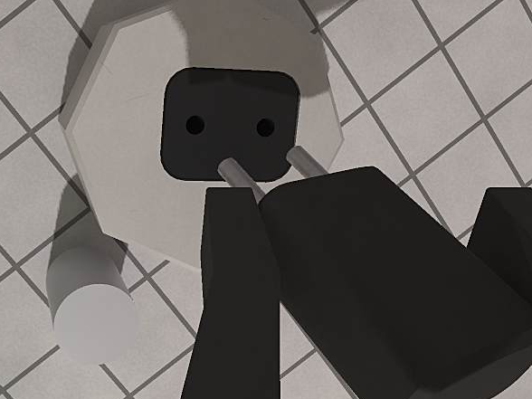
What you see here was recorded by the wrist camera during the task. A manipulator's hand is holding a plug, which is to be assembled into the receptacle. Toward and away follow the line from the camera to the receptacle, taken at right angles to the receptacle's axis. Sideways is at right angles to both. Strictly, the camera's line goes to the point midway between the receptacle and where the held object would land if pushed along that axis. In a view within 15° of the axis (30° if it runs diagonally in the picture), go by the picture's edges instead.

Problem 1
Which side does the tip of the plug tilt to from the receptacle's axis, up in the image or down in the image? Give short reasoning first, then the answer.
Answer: Tip at [260, 158]
50 mm back along its center line: [425, 331]
If it were straight, that would be at [381, 215]
The difference has a component of 96.8 px down in the image
At about 6.14 px/mm, that's 96.8 / 6.14 = 15.8 mm
Its tail end leans asin(15.8 / 50) = 18° that way, so its tip points up in the image
=> Up
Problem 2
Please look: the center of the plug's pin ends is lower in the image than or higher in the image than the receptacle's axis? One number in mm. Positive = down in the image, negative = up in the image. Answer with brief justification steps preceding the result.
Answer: Tip at [260, 158], receptacle at [230, 126]
Gap along the axis ≈ 27.2 mm
Pushed straight in, it lands at [221, 139]
Its miss has a component of 16.1 px down in the image
Scale that way ≈ 3.9 px/mm
Offset = 16.1 / 3.9 = 4.1 mm
=> 4.1
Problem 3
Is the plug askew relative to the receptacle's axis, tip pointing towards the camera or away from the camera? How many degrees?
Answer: Towards, 30 deg
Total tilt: 35 deg
